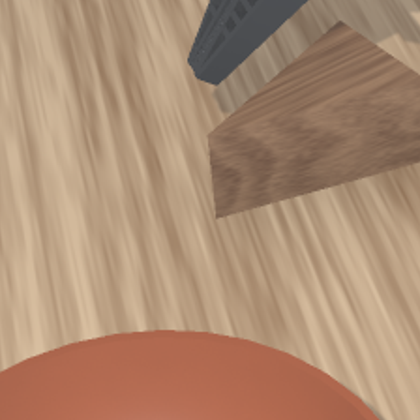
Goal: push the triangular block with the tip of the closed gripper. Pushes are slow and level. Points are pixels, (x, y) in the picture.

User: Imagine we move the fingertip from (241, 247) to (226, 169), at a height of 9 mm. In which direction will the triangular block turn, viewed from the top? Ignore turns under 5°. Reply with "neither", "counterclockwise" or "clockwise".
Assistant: clockwise
